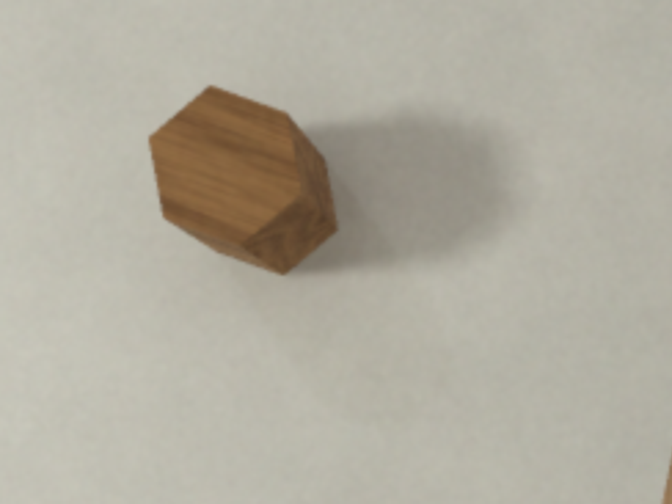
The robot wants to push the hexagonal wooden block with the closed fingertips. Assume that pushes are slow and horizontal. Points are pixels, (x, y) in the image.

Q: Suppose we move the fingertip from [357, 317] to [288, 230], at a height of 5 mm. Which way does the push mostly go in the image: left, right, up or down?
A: up

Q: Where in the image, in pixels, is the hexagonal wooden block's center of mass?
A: [249, 186]

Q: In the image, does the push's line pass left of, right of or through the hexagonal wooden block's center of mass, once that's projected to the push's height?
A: Through it

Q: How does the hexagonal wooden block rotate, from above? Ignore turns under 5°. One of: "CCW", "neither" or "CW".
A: neither
